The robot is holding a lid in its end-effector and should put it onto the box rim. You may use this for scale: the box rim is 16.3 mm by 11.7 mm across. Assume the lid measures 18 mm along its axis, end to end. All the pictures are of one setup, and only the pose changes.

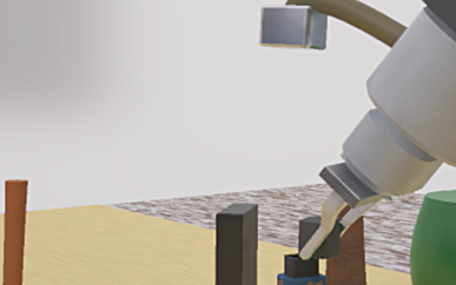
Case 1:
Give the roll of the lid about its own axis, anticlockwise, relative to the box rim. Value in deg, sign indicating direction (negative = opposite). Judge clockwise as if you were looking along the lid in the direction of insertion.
38
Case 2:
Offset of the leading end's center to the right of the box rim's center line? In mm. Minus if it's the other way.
9.2
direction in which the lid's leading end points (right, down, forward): [-0.01, 0.99, -0.11]

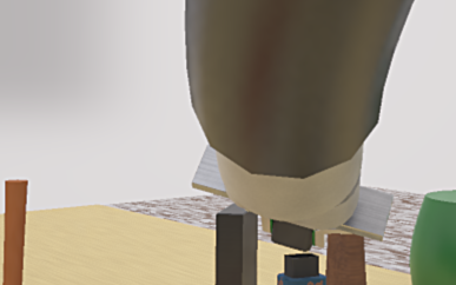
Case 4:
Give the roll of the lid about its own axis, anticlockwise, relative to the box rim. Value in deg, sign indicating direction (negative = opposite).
-40
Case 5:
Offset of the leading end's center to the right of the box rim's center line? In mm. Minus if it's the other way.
-5.0
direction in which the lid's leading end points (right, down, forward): [-0.16, 0.97, 0.20]

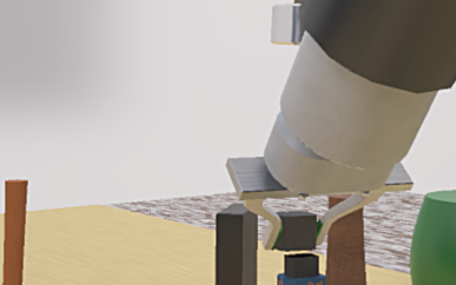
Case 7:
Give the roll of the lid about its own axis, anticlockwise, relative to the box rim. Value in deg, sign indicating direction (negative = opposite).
0
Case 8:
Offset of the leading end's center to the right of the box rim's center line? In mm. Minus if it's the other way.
-4.4
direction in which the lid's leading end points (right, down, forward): [-0.03, 0.99, -0.13]

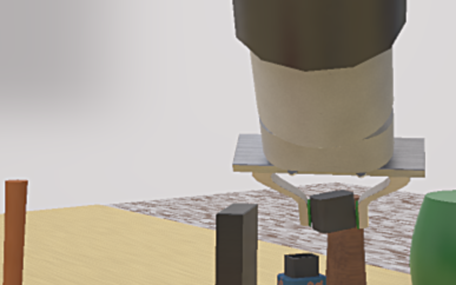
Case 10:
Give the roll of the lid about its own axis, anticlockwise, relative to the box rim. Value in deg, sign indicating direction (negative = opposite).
-4
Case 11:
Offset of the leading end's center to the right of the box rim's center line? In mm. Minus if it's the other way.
17.6
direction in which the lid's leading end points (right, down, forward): [0.11, 0.99, -0.06]

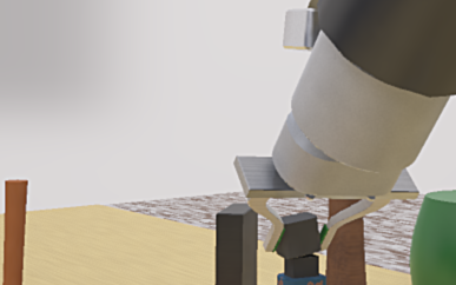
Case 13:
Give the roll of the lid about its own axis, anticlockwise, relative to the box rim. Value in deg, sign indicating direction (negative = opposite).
-5
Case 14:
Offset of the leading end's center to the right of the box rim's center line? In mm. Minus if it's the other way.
-1.5
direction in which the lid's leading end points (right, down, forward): [0.13, 0.99, -0.04]

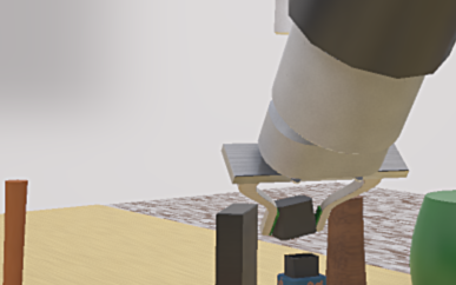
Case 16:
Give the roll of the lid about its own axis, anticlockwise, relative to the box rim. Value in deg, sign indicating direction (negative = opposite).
-4
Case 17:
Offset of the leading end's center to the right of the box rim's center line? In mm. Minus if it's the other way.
-3.8
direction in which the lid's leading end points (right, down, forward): [0.14, 0.99, -0.02]

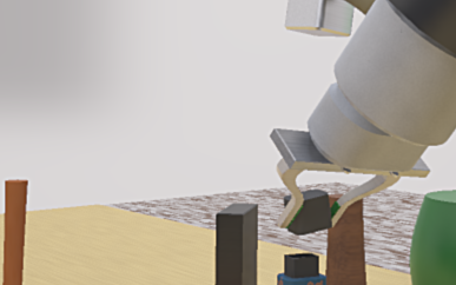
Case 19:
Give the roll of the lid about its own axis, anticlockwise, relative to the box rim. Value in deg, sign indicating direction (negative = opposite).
-1
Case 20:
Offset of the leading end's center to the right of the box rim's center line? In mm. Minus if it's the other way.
4.3
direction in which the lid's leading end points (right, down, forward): [0.13, 0.99, 0.00]

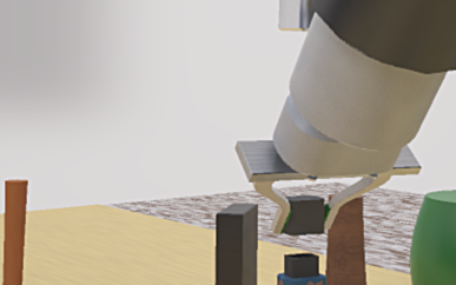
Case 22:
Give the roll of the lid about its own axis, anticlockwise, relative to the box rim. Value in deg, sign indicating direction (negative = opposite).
0
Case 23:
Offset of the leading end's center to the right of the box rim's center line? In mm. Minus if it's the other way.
0.0
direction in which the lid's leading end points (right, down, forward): [-0.01, 0.99, -0.11]
